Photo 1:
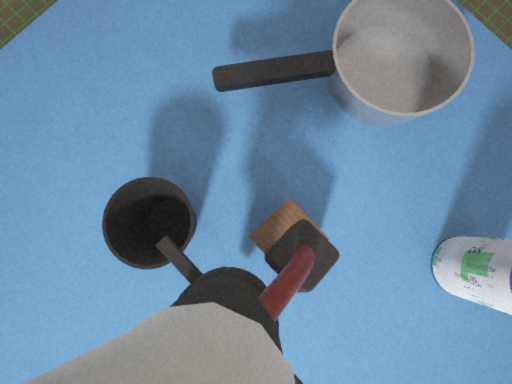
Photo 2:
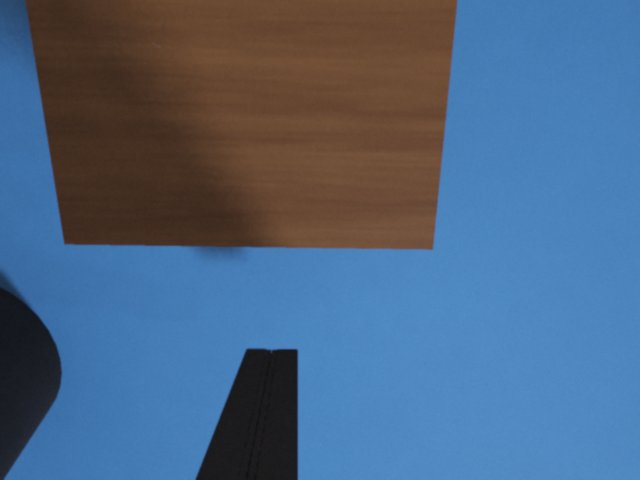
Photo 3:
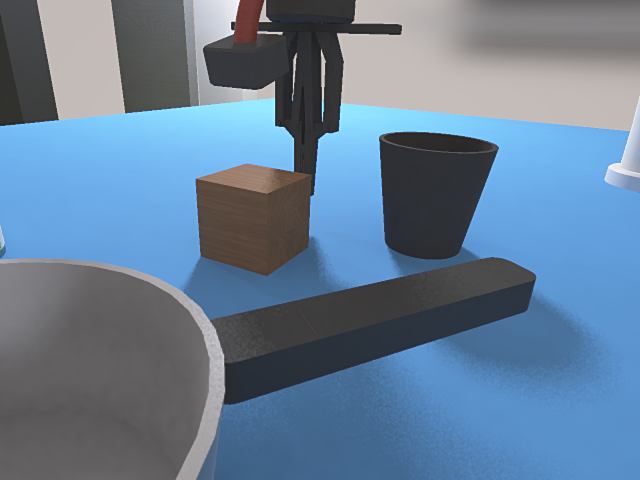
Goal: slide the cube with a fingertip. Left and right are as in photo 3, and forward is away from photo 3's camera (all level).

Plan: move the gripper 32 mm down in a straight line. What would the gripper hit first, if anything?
The table
